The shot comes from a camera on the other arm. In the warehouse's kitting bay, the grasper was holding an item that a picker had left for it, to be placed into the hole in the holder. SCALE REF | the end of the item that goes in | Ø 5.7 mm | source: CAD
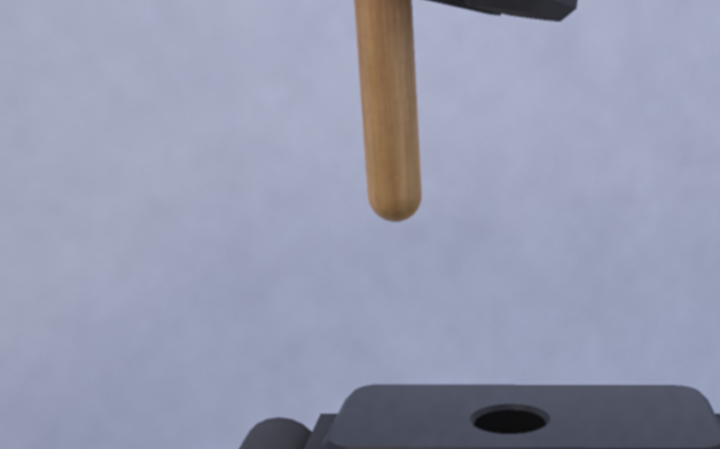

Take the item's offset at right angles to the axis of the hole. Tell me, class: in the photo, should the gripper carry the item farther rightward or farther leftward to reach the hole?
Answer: It should carry it farther rightward.
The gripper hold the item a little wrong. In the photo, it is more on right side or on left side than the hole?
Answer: Left side
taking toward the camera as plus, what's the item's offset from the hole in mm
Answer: -5.6 mm
